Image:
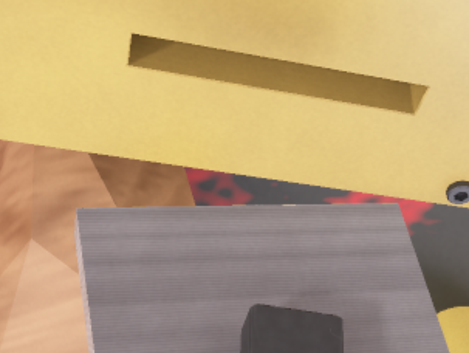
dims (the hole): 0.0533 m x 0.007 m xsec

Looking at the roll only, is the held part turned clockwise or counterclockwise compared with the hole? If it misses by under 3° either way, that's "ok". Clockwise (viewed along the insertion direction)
ok
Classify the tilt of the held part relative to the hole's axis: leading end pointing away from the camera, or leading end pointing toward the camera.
Toward
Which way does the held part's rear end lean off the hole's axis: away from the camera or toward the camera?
Away
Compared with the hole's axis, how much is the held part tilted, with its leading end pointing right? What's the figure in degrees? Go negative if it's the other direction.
-11
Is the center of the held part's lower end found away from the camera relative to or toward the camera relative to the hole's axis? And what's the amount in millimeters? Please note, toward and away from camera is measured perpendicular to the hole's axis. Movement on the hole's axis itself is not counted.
2.2 mm away
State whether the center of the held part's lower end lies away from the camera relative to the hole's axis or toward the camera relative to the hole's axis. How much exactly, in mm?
2.2 mm away
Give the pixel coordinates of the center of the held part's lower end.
(242, 217)
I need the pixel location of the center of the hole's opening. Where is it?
(281, 77)
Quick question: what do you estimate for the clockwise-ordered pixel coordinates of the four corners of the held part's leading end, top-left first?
(76, 207), (397, 202), (384, 225), (74, 233)
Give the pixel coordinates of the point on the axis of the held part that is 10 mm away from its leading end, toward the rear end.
(254, 268)
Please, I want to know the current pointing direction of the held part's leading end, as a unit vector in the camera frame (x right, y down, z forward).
[-0.21, -0.86, 0.46]
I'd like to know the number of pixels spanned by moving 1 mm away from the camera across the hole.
4.4
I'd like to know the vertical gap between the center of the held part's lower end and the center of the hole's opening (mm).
29.8
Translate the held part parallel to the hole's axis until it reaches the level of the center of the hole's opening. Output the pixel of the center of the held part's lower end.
(241, 86)
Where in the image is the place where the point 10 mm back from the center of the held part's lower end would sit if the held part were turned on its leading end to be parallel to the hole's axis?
(243, 267)
